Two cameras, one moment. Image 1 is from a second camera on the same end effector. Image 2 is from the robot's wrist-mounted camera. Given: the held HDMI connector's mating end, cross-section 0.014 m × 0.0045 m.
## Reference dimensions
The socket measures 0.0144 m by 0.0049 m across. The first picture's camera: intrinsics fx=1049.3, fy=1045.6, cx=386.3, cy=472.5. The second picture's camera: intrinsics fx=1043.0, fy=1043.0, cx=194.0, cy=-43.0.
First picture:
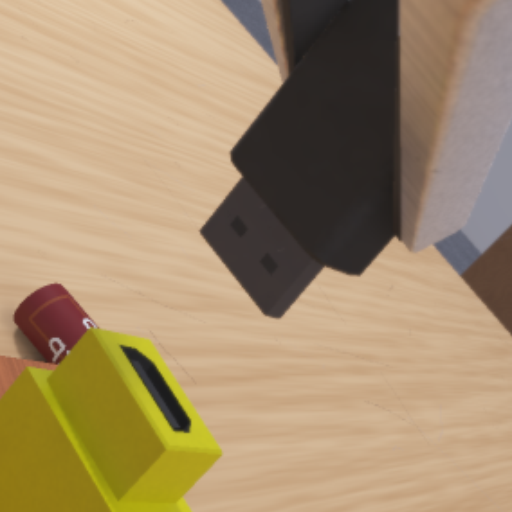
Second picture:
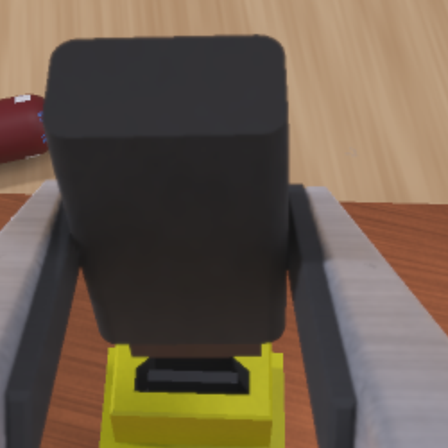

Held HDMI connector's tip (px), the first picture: (242, 277)
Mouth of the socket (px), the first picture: (159, 389)
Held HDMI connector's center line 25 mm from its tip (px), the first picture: (387, 102)
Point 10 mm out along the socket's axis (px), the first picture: (208, 333)
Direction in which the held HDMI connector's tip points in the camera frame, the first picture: [-0.65, 0.67, 0.35]
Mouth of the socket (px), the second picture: (192, 373)
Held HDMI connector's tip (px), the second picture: (197, 337)
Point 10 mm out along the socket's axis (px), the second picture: (191, 340)
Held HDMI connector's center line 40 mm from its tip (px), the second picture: (171, 130)
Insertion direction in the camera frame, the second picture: [0.01, 0.69, 0.73]
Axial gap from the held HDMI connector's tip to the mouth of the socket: 19 mm
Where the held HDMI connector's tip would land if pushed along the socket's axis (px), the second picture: (198, 404)
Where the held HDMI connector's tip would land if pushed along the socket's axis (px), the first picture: (141, 391)
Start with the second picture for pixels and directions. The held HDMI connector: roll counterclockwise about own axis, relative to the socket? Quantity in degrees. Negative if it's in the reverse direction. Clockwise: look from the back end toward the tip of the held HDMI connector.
1.2
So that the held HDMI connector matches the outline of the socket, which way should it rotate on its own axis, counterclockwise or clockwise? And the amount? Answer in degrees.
Clockwise, 1.2°
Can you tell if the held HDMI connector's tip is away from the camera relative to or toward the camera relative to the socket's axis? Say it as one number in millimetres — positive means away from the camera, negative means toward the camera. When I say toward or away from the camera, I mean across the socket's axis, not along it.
-4
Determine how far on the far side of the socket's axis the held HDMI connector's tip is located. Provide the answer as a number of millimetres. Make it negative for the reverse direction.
-4
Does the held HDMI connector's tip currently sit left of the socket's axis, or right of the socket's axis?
Right
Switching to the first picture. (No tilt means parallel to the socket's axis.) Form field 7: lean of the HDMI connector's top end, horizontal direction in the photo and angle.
Left, 1.9°
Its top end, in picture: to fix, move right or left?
right
